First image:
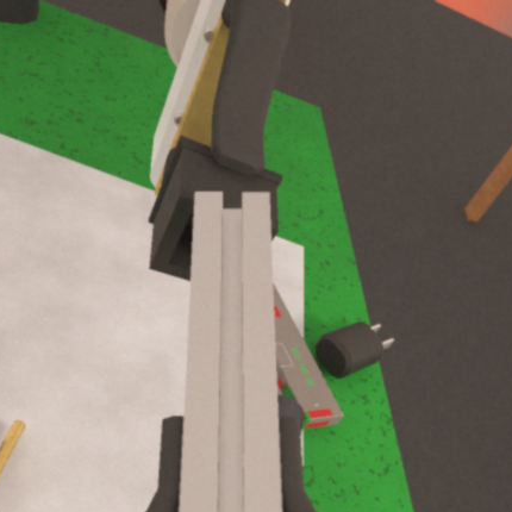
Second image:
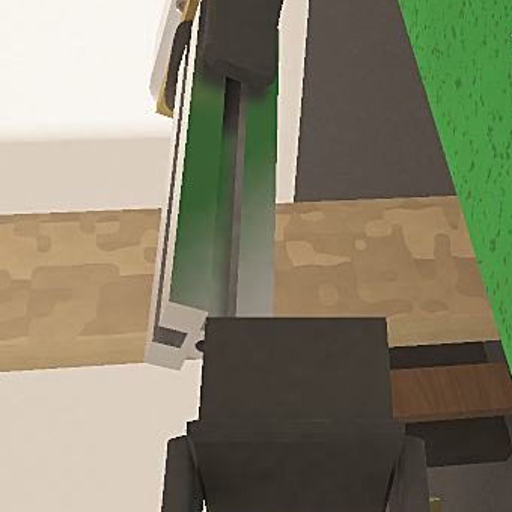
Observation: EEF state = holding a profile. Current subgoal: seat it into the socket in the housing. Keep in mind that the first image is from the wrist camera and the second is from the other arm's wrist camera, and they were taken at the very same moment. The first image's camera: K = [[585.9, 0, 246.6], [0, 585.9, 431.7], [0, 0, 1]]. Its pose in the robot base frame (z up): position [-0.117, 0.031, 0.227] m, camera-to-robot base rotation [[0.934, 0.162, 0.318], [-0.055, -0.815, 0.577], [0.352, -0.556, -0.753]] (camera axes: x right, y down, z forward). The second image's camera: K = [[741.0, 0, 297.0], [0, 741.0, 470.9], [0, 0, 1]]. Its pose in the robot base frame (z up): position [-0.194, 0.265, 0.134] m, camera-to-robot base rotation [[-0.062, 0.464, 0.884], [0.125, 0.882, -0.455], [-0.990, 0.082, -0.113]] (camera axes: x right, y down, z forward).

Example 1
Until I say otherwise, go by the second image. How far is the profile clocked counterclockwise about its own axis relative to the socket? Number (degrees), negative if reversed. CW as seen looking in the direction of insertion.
23
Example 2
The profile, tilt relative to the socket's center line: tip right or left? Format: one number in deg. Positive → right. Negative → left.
0
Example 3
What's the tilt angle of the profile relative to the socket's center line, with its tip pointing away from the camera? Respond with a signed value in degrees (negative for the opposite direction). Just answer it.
0
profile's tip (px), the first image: (232, 221)
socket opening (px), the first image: (211, 250)
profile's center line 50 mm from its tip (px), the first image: (231, 367)
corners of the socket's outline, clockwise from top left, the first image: (190, 214), (257, 237), (229, 282), (168, 263)
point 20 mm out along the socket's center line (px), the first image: (210, 300)
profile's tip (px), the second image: (206, 346)
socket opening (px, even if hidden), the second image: (296, 370)
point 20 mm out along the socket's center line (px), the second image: (296, 289)
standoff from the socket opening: 5 mm
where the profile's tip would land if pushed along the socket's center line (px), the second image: (204, 368)
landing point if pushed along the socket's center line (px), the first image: (232, 208)
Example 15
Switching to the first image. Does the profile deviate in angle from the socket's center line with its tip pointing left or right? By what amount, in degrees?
0 degrees
